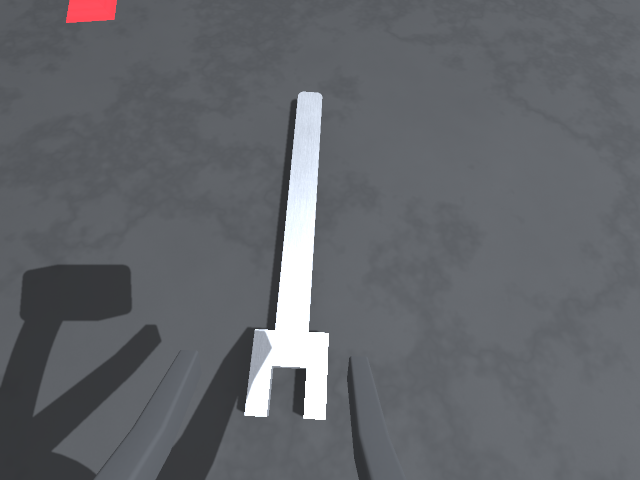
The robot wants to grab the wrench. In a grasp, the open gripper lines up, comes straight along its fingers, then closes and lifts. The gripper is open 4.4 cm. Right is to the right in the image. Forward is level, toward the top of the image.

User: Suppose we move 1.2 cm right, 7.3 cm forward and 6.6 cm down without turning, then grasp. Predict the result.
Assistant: It's held firmly, and lifts cleanly.

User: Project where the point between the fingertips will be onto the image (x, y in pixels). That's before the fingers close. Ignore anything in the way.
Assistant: [313, 236]
